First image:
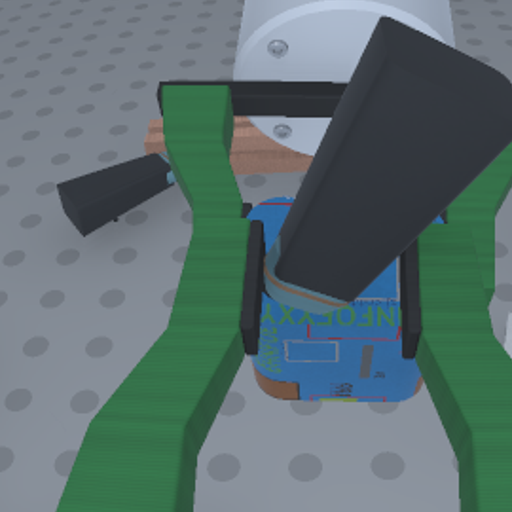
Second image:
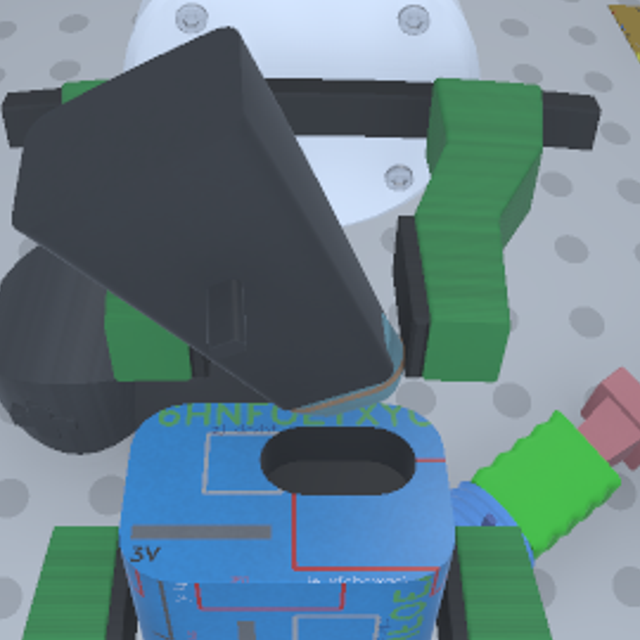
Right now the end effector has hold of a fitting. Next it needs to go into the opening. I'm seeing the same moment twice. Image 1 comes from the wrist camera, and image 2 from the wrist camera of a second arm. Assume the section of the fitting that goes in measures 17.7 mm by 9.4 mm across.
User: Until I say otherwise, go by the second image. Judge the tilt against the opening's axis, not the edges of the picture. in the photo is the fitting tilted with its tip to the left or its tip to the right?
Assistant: right

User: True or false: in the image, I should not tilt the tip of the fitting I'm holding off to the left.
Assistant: False

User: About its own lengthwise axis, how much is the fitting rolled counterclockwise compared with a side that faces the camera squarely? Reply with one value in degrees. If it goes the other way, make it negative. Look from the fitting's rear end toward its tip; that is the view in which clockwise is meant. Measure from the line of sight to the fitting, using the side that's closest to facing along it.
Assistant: -28.3

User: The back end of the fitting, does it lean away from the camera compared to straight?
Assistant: No

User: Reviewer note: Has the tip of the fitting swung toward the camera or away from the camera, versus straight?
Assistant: The tip has swung 18.1° away from the camera.

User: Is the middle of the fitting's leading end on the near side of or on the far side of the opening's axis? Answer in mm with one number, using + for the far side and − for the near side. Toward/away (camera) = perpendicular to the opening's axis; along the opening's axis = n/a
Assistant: +7.5

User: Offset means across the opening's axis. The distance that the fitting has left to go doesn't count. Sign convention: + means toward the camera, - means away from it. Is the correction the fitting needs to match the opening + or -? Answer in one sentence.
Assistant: The correction is +.

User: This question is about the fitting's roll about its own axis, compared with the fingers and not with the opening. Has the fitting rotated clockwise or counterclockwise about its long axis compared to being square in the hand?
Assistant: counterclockwise
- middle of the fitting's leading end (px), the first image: (297, 294)
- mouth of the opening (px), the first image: (310, 276)
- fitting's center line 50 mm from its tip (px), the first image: (448, 78)
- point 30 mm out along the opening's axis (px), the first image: (308, 181)
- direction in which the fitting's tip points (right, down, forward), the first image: [-0.47, 0.64, 0.61]
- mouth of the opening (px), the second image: (338, 459)
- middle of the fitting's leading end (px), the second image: (353, 386)
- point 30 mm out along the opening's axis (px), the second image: (349, 271)
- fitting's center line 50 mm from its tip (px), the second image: (133, 137)
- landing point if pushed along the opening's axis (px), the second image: (351, 418)
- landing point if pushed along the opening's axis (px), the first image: (298, 310)
